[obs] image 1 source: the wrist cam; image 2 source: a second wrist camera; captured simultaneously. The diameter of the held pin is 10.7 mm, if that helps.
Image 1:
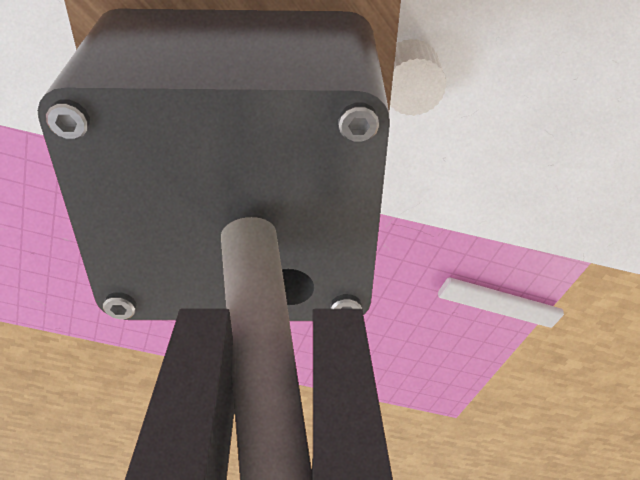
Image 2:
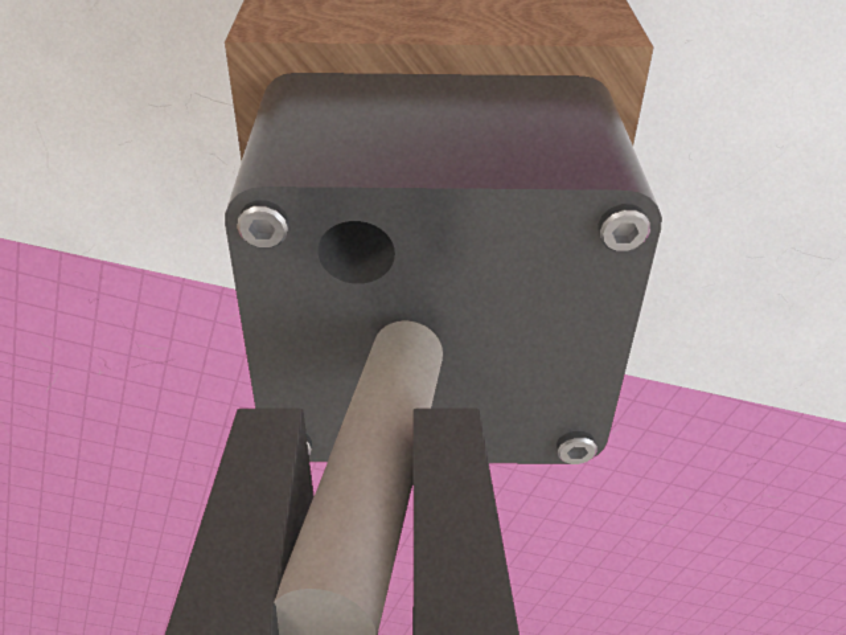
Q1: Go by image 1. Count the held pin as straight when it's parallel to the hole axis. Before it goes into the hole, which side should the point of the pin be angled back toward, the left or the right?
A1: It should be angled back toward the right.

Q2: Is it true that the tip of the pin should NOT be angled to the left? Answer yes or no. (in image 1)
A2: yes

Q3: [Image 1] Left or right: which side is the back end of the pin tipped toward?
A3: Right

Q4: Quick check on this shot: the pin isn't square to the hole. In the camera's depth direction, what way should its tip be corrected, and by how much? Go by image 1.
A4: Away from the camera, 11°

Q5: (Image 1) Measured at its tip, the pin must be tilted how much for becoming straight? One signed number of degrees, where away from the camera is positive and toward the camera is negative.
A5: +11°

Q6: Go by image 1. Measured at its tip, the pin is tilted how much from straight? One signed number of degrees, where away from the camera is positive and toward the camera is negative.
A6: -11°

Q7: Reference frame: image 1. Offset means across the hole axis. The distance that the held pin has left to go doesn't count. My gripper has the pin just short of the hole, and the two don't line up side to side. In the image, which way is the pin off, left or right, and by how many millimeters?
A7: Left, 8.9 mm

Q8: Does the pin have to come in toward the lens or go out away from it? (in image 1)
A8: out

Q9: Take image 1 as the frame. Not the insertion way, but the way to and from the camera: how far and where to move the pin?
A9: 15.7 mm farther from the camera

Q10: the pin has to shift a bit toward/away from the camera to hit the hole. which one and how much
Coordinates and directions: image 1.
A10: away, 15.7 mm
